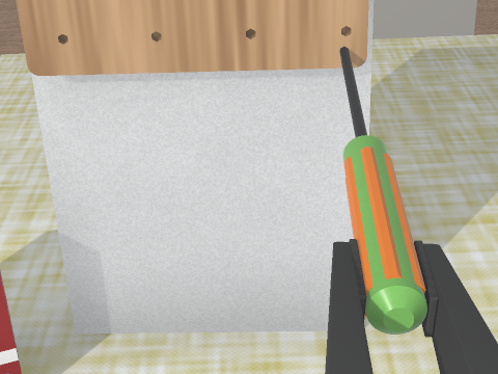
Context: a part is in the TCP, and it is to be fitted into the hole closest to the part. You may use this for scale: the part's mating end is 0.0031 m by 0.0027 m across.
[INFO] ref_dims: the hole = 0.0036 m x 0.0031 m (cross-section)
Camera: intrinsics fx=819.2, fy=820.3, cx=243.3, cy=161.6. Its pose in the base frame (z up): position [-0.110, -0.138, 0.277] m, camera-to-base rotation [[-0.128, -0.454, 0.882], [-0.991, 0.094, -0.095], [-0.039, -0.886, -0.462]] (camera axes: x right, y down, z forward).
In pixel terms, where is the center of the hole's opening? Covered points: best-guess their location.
x=346, y=31
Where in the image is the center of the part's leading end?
x=344, y=50
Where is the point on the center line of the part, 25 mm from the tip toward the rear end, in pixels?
x=349, y=79
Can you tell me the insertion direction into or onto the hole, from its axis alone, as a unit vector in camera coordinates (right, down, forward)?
[0.03, -0.46, 0.89]
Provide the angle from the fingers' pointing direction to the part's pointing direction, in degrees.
1°
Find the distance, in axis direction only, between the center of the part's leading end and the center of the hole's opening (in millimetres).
0 mm
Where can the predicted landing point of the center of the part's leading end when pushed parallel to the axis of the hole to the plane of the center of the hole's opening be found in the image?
x=344, y=50
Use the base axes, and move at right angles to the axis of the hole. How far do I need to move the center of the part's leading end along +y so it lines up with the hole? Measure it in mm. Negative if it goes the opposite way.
-1
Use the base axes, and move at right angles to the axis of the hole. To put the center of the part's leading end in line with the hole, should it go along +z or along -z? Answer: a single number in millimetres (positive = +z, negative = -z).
6
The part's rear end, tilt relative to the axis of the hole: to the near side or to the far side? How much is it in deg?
0°
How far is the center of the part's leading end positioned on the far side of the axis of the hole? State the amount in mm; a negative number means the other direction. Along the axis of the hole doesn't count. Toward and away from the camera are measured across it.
6
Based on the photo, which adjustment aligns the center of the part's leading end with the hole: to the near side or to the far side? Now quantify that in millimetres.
Near side, 6 mm
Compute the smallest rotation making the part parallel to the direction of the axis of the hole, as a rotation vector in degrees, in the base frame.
[0, 0, 1]
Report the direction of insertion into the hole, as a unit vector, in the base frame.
[0.99, -0.16, 0.00]
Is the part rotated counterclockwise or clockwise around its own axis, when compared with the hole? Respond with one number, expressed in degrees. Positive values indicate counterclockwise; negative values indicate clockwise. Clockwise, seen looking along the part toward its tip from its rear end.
-3
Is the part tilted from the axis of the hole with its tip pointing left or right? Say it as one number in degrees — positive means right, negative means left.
0
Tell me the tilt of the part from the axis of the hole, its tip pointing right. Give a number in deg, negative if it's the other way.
0
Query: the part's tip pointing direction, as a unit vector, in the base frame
[0.99, -0.17, 0.00]
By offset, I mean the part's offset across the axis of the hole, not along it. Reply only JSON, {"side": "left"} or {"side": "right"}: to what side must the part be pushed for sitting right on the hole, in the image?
{"side": "right"}
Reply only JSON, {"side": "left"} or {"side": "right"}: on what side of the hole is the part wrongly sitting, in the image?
{"side": "left"}
